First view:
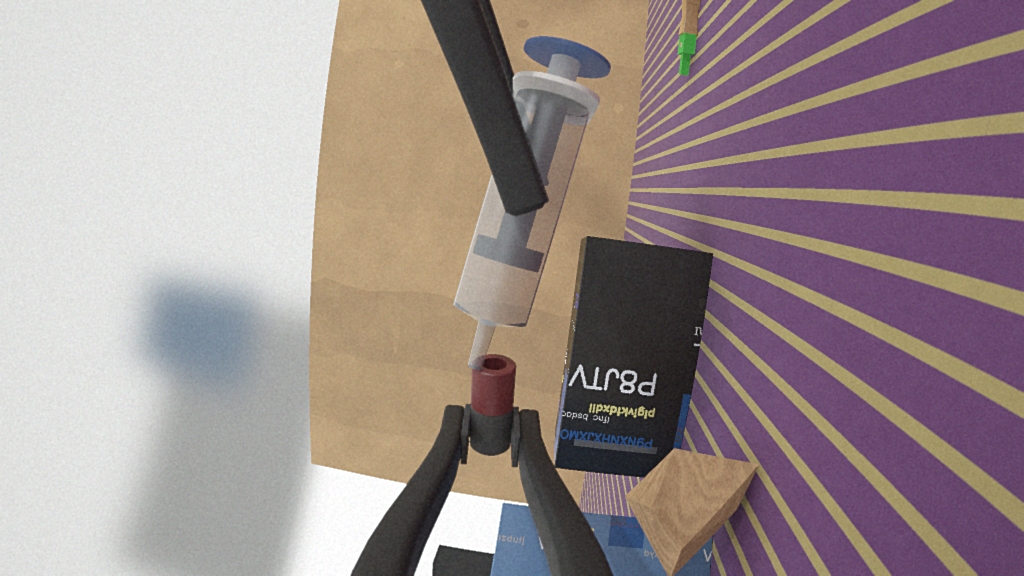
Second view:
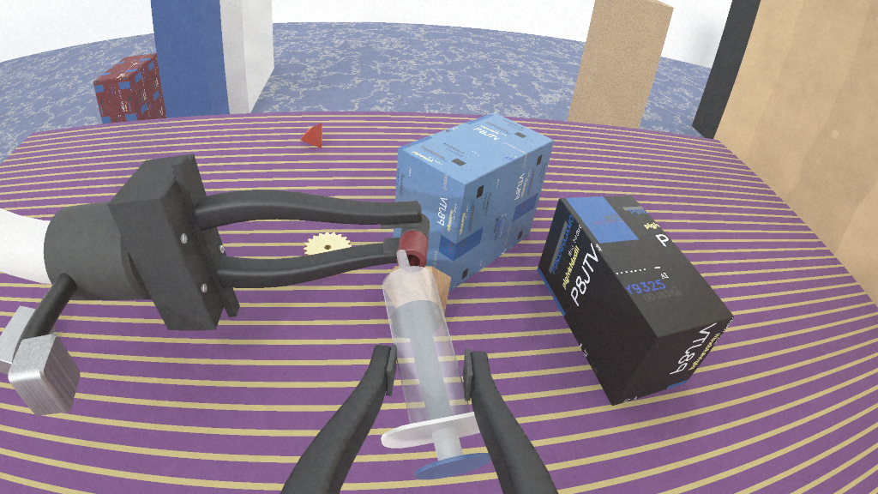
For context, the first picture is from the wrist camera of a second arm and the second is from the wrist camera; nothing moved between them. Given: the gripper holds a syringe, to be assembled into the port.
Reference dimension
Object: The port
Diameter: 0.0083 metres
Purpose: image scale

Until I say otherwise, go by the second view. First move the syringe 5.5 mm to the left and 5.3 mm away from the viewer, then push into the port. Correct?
Not yet. That move goes the wrong way. Swing the syringe's back end 16.7° to the left and 11.2° toward the viewer, pivoting on its tip. Shift the syringe 5.5 mm to the right and 5.3 mm away from the viewer. Then slide it straight in.
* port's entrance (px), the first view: (494, 363)
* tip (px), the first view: (474, 367)
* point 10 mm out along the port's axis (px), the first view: (495, 335)
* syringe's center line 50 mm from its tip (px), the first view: (520, 213)
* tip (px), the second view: (401, 252)
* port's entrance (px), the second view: (411, 261)
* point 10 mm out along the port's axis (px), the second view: (409, 275)
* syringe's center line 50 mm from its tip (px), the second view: (423, 345)
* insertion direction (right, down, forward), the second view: [0.03, -0.61, 0.79]
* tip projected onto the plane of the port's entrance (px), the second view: (401, 251)
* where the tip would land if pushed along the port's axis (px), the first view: (474, 369)
